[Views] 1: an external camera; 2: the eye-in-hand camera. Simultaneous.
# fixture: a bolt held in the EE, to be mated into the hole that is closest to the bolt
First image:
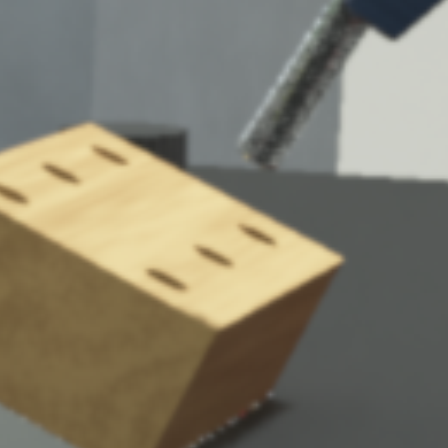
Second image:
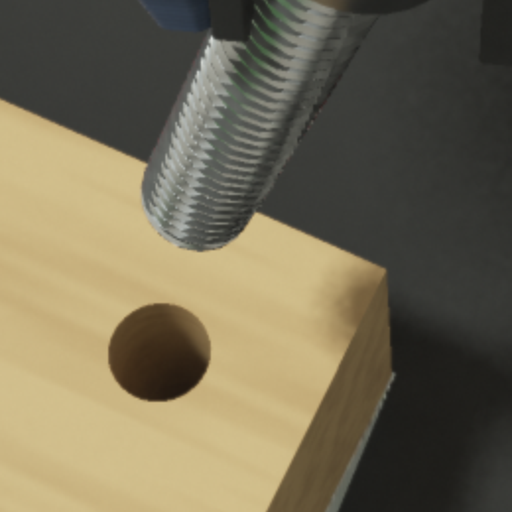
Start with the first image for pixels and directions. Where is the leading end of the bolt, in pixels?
x=258, y=155
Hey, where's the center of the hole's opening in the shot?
x=166, y=279
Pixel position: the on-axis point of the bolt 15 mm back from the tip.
x=302, y=86
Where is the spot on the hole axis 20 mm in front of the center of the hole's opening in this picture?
x=220, y=178
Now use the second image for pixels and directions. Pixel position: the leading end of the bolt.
x=196, y=198
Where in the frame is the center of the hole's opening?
x=159, y=352
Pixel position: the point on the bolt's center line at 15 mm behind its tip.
x=242, y=111
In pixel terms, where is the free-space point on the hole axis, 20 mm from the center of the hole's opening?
x=125, y=269
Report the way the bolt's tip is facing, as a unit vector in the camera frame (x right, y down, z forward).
[-0.27, 0.33, 0.91]
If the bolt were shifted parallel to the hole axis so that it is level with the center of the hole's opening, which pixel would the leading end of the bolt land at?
x=231, y=322
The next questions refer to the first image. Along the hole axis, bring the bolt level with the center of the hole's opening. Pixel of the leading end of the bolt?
x=184, y=295
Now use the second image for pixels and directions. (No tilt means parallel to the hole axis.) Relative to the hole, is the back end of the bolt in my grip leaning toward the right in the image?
Yes
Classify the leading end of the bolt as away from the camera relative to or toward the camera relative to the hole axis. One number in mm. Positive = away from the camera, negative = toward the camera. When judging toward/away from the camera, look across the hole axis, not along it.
0
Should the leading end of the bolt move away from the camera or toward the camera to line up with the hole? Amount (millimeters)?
0 mm
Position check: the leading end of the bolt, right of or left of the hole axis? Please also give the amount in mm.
right, 6 mm
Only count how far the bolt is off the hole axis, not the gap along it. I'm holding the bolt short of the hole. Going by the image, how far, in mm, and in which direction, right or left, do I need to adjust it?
6 mm, left
